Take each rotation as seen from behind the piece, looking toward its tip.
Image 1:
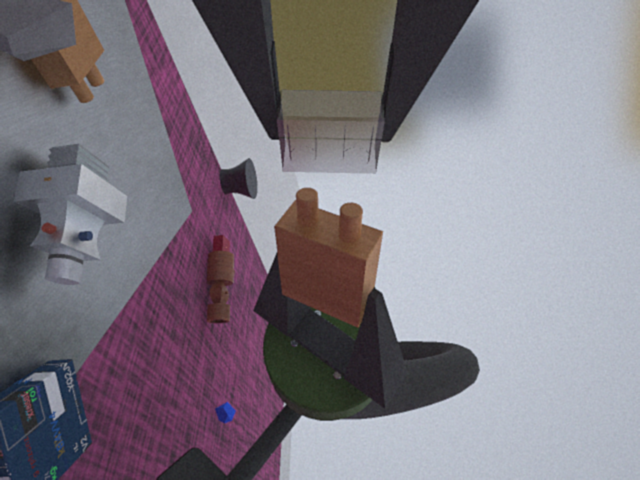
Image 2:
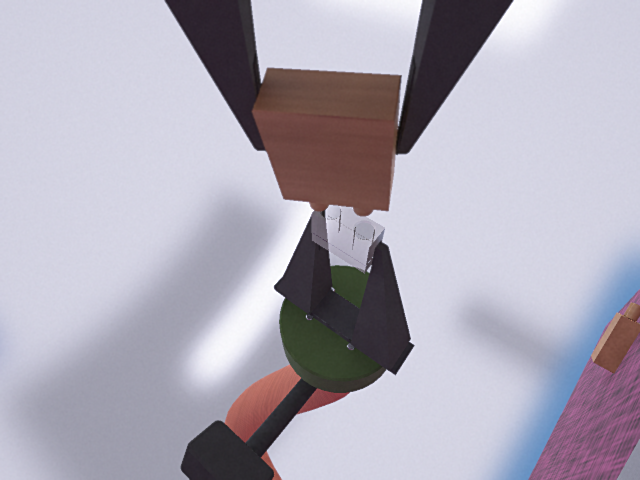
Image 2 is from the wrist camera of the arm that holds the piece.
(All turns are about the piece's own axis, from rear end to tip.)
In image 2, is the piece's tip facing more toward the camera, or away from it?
away
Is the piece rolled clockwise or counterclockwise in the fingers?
clockwise
